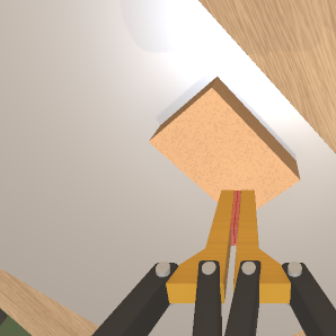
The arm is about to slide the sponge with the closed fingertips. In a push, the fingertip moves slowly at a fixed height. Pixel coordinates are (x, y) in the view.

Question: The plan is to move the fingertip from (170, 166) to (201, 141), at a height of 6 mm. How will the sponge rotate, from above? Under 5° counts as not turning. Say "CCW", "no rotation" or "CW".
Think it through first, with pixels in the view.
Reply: In the view, it goes mostly right.
The center of mass is at (228, 152). Projected to the push's height, it's at (229, 146).
The push's line passes above the center of mass.
Pushing right, above the center of mass, turns it clockwise.
Answer: CW
